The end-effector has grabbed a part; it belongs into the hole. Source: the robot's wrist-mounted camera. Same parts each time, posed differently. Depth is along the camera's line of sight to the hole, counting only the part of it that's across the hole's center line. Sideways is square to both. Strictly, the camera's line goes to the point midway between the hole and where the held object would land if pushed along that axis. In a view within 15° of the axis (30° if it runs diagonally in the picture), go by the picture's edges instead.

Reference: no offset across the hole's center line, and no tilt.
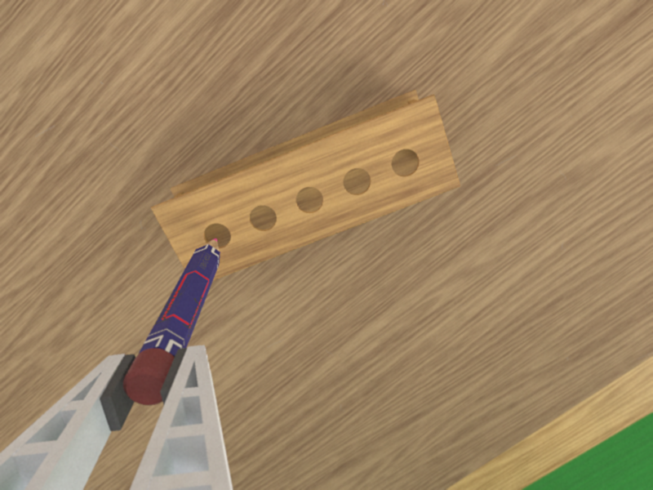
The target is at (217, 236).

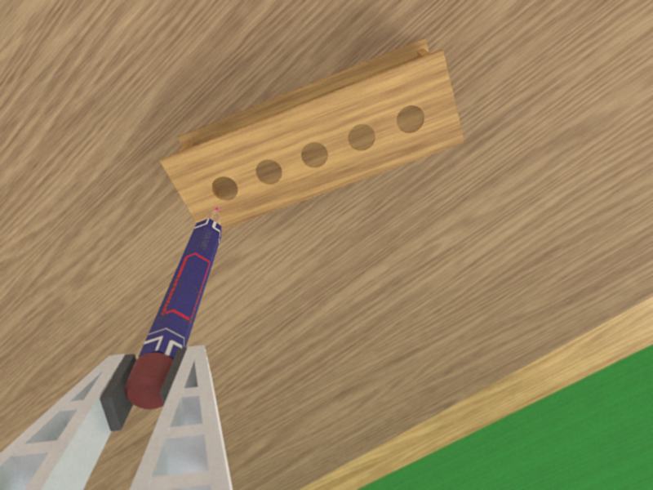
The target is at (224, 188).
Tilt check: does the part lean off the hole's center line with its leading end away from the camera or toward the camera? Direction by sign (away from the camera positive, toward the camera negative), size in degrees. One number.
0
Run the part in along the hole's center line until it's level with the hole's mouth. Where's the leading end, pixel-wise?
(224, 188)
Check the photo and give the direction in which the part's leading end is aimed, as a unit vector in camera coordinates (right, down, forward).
[-0.03, -0.51, 0.86]

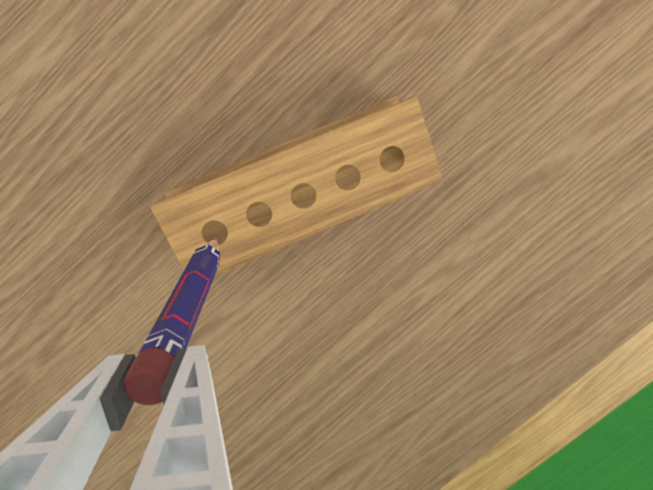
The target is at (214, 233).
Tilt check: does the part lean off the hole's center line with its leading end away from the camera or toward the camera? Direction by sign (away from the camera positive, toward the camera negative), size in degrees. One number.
-6
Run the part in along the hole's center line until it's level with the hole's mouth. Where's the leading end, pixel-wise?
(217, 232)
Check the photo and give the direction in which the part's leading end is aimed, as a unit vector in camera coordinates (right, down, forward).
[-0.05, -0.36, 0.93]

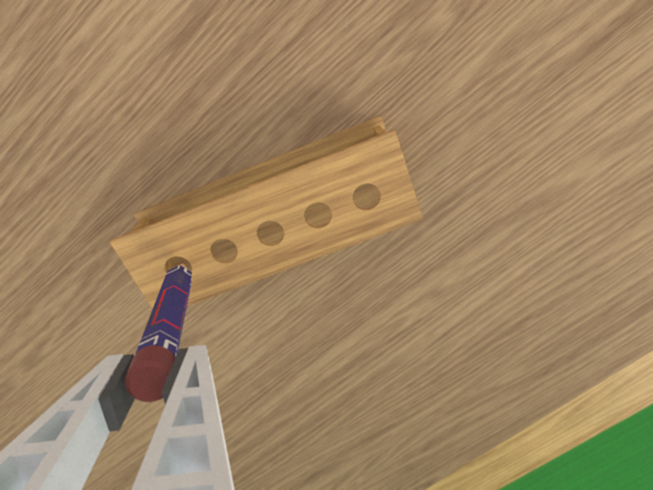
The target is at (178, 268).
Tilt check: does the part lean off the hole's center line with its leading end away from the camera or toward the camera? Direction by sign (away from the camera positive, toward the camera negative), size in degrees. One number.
13
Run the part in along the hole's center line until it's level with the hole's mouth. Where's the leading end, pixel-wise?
(183, 264)
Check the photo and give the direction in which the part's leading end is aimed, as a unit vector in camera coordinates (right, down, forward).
[-0.21, -0.23, 0.95]

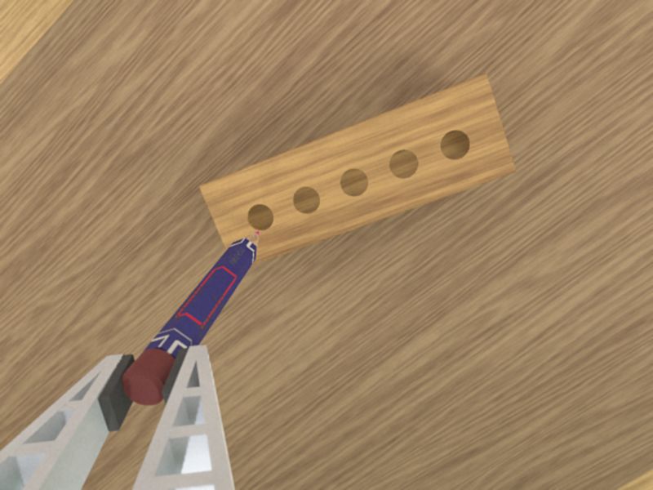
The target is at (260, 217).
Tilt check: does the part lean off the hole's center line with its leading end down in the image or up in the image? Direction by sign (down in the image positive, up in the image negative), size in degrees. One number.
-11
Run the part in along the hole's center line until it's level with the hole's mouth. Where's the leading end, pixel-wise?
(261, 229)
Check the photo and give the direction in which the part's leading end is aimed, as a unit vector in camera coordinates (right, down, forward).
[0.15, -0.39, 0.91]

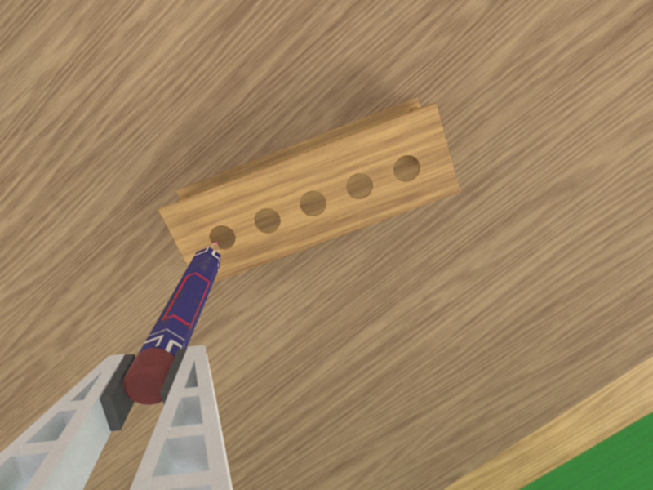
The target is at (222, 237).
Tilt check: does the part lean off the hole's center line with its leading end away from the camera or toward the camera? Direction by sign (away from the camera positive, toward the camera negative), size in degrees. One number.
1
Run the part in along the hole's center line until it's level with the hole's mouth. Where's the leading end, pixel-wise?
(219, 236)
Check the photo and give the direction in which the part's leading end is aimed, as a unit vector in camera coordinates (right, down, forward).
[-0.05, -0.34, 0.94]

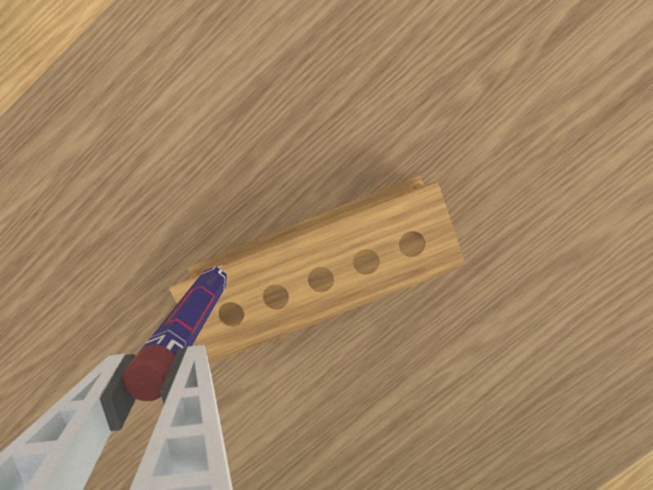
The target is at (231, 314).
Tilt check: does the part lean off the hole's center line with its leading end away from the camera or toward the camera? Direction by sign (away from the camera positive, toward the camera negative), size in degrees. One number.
0
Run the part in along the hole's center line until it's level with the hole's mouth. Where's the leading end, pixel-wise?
(224, 265)
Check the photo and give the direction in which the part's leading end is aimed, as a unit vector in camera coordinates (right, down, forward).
[-0.02, -0.23, 0.97]

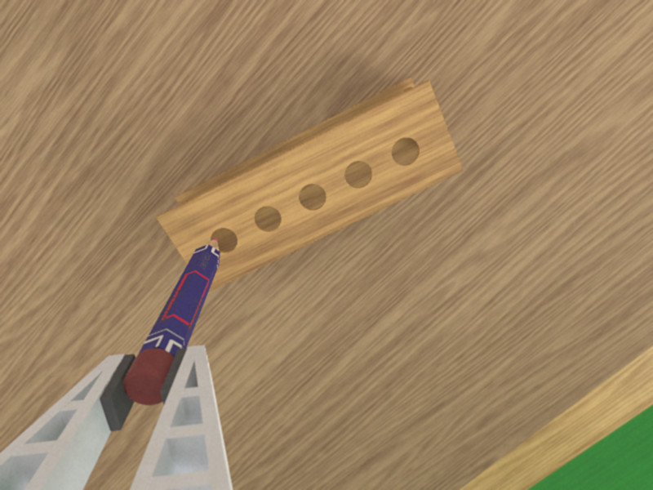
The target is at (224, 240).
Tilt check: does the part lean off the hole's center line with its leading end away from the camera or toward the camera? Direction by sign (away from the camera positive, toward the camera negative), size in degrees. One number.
0
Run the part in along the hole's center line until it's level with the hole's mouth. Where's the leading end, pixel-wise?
(217, 236)
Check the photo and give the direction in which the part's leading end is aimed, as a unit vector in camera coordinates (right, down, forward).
[-0.05, -0.36, 0.93]
